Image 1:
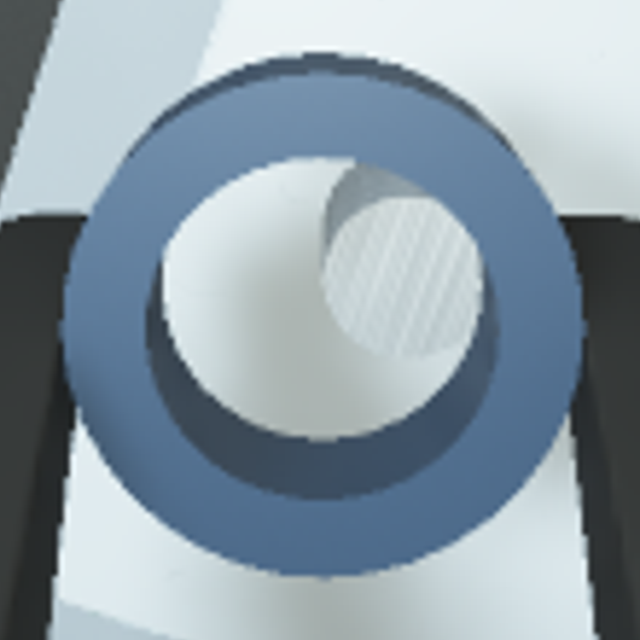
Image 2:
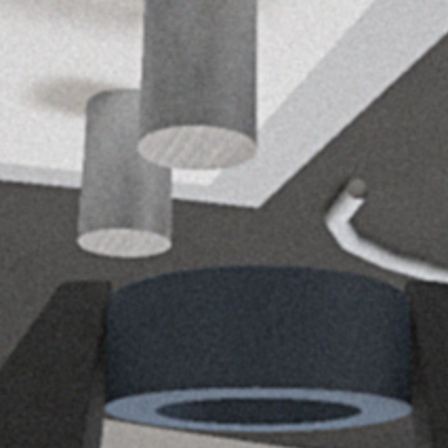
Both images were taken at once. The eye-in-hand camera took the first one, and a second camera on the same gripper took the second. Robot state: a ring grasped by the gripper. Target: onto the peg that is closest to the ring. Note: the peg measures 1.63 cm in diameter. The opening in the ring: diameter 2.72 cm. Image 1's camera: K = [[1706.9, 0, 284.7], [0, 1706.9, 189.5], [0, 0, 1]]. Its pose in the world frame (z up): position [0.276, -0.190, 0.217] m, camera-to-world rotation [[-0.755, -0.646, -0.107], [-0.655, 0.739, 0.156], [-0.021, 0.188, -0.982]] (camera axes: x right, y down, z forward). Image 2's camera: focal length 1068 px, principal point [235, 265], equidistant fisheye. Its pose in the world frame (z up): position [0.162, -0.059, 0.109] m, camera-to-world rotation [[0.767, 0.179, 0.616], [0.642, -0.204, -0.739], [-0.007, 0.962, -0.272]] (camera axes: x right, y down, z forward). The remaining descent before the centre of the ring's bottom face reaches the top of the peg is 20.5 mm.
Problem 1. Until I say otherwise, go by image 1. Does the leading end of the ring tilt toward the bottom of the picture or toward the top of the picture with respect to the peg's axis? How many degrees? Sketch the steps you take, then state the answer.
Leading end at [321, 286]
10 mm back along its center line: [321, 317]
If it were straight, that would be at [321, 317]
The difference has a component of 0.0 px toward the top of the picture
At about 12.21 px/mm, that's 0.0 / 12.21 = 0.0 mm
Its rear end leans asin(0.0 / 10) = 0° that way
Answer: 0°
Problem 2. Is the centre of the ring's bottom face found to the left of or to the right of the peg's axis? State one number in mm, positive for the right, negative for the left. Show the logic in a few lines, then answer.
Leading end at [321, 286], peg at [407, 278]
Gap along the axis ≈ 20.5 mm
Pushed straight on, it lands at [321, 234]
Its miss has a component of 85.6 px to the left
Scale that way ≈ 10.31 px/mm
Offset = 85.6 / 10.31 = 8.3 mm
Answer: -8.3
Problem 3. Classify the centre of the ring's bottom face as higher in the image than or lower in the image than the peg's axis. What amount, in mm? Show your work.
Leading end at [321, 286], peg at [407, 278]
Gap along the axis ≈ 20.5 mm
Pushed straight on, it lands at [321, 234]
Its miss has a component of 43.3 px toward the top of the picture
Scale that way ≈ 10.05 px/mm
Offset = 43.3 / 10.05 = 4.3 mm
Answer: higher, 4.3 mm
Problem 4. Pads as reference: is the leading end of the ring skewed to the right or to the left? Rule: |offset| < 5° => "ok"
ok
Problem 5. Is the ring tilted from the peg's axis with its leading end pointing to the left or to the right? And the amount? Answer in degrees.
0°
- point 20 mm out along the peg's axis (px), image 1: [418, 334]
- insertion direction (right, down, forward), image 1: [0.02, -0.19, 0.98]
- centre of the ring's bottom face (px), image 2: [258, 304]
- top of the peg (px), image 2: [197, 149]
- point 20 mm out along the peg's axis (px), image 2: [194, 292]
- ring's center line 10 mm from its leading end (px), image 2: [258, 378]
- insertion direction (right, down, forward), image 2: [0.01, -0.96, 0.27]
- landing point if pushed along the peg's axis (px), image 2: [258, 161]
